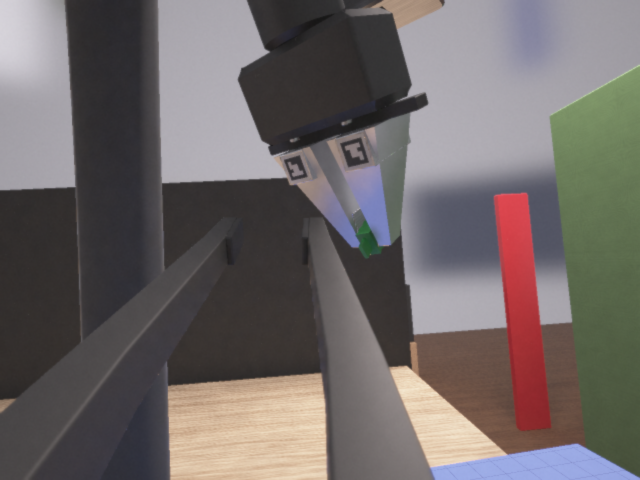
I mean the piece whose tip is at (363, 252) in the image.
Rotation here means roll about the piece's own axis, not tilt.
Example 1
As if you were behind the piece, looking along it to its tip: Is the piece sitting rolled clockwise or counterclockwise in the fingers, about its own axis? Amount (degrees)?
clockwise, 3°
